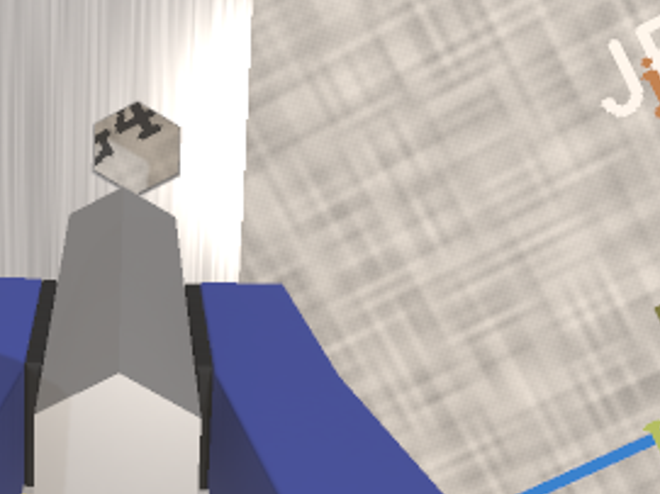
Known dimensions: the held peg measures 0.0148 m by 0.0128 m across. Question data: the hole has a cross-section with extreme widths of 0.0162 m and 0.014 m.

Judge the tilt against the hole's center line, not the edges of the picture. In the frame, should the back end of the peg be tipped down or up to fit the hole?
up

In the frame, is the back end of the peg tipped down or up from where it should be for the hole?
down

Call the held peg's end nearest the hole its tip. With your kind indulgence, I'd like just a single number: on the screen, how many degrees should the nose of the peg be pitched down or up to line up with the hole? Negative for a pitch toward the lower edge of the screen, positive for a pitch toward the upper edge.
-2°

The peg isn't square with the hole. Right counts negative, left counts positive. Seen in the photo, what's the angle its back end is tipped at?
-3°

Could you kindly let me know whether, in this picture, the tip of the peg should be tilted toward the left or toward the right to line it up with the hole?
The tip should be tilted toward the right.

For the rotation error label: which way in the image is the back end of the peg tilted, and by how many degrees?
Right, 3°
